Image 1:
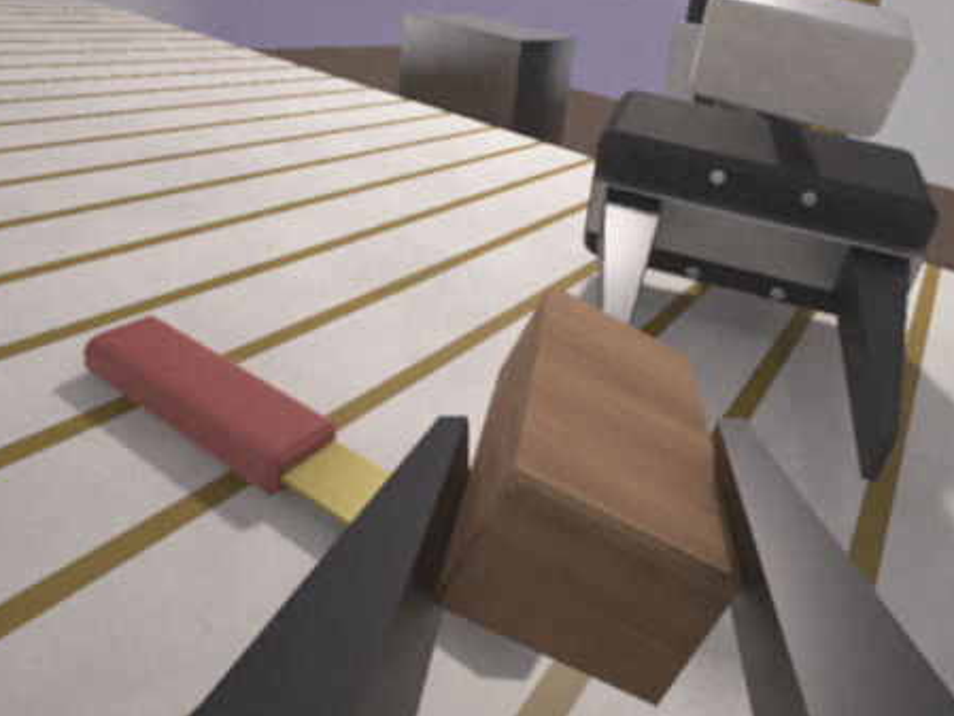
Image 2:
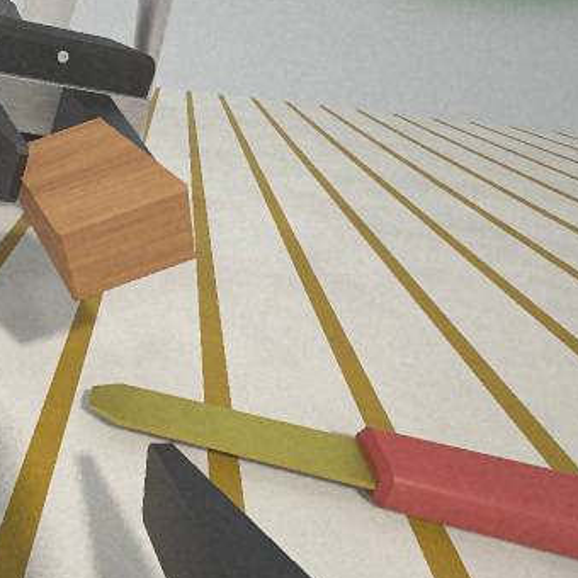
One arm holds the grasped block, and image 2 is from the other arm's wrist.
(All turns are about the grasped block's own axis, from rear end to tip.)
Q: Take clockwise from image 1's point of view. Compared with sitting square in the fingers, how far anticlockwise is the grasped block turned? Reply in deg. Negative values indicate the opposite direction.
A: -29
